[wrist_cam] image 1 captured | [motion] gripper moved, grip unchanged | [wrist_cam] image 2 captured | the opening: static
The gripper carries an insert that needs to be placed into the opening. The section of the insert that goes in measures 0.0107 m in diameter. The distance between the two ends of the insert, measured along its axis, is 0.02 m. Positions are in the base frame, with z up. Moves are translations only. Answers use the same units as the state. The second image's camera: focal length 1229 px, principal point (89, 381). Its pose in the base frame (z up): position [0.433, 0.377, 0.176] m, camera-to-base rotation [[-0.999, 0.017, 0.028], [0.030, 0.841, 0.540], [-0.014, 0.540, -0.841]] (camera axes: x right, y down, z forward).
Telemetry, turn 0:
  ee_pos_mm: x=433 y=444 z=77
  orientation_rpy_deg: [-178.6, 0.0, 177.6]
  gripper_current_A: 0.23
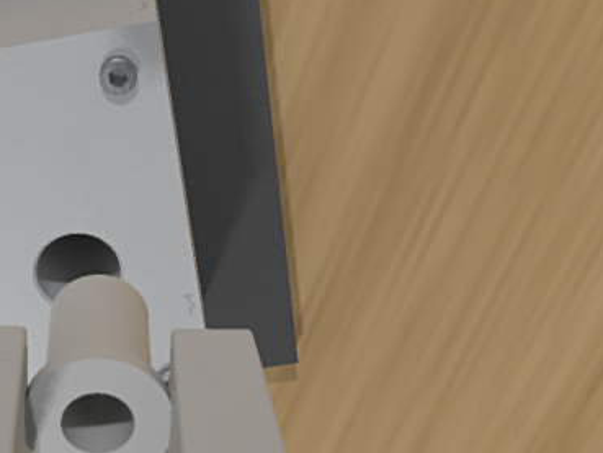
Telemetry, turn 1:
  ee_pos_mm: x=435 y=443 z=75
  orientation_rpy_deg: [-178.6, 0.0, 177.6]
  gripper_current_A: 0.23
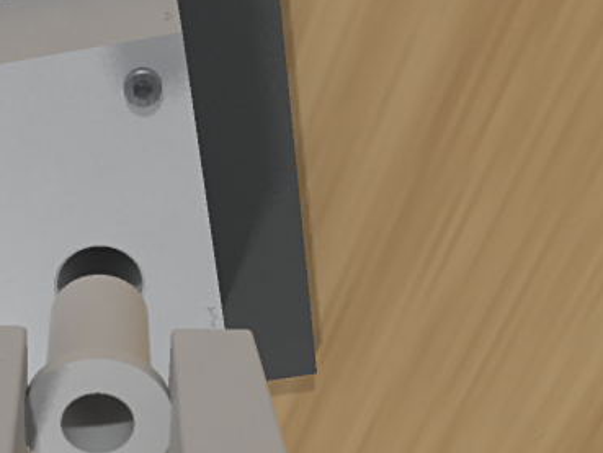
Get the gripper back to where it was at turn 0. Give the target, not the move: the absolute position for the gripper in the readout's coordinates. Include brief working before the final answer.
Now at x=435 y=443 z=75
Move by x=-2 y=1 z=2
x: 435 - 2 = 433
y: 443 + 1 = 444
z: 75 + 2 = 77
Answer: x=433 y=444 z=77
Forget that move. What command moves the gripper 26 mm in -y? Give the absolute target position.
x=435 y=417 z=75
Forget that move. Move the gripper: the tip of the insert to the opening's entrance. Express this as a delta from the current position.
x=0 y=10 z=-26
